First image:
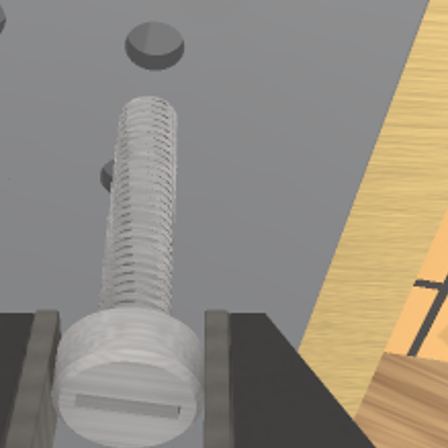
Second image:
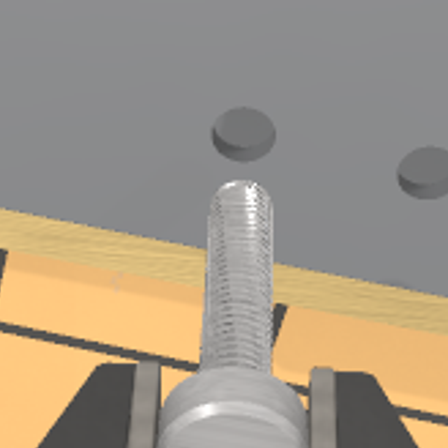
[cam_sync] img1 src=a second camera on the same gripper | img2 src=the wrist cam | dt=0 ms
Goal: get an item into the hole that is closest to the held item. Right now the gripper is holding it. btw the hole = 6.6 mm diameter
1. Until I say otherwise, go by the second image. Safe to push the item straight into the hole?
Yes. It's lined up and straight, so slide it straight in.
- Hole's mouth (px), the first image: (154, 46)
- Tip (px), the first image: (148, 117)
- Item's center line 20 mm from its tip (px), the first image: (137, 266)
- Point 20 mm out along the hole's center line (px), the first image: (146, 168)
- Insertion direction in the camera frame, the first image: [0.00, -0.56, 0.83]
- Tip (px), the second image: (241, 204)
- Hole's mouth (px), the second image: (243, 134)
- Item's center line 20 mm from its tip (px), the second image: (236, 343)
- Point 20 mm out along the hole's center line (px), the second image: (238, 251)
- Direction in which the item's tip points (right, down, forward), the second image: [0.01, -0.50, 0.87]
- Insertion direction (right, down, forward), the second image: [0.01, -0.50, 0.87]
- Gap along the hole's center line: 0.0125 m
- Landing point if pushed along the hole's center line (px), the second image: (244, 135)
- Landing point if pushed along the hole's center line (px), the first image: (153, 46)
